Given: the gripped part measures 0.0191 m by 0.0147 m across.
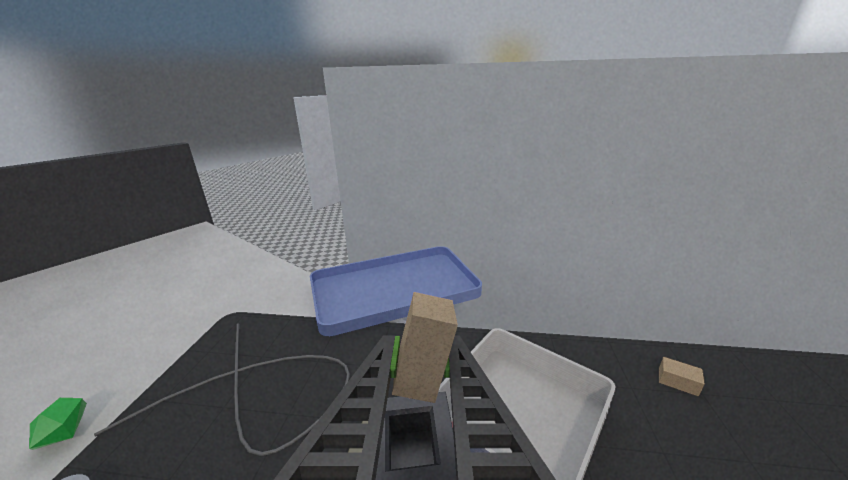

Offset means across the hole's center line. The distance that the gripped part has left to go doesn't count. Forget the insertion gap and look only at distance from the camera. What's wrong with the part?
Too far from the camera.

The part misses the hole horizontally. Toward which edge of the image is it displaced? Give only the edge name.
right

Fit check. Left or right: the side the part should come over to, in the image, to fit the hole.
Left

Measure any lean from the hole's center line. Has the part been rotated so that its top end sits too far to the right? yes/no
yes

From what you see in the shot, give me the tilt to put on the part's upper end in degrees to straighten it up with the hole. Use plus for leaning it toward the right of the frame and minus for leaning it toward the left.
-16°

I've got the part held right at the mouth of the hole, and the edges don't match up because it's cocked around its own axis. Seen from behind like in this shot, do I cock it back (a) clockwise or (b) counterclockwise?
b

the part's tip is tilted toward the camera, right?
yes

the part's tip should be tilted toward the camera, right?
no

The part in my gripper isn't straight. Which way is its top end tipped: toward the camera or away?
Away from the camera.
